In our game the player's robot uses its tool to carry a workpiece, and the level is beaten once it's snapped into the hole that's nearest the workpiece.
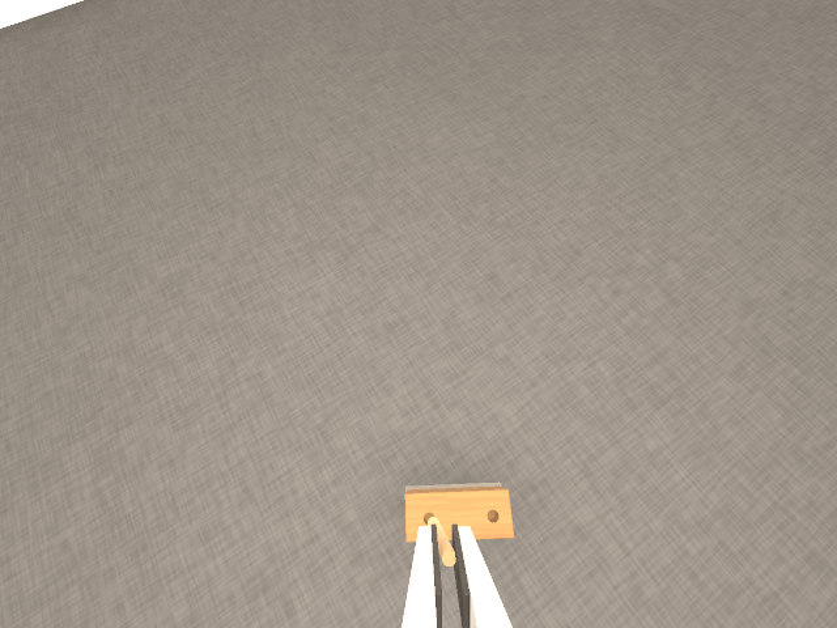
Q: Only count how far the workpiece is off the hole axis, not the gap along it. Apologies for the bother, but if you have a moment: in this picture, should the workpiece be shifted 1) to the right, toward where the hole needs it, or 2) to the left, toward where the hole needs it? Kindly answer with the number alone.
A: 2

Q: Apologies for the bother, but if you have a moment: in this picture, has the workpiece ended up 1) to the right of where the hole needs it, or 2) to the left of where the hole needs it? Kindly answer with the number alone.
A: 1

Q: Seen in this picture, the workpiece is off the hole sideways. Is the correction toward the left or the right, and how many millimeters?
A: Toward the left, 1.5 mm

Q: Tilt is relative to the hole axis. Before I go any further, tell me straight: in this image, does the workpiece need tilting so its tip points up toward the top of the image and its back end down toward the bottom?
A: No

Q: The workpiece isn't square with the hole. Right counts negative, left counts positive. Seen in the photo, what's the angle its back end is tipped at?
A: -8°

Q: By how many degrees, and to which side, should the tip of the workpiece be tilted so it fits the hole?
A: 8° to the right
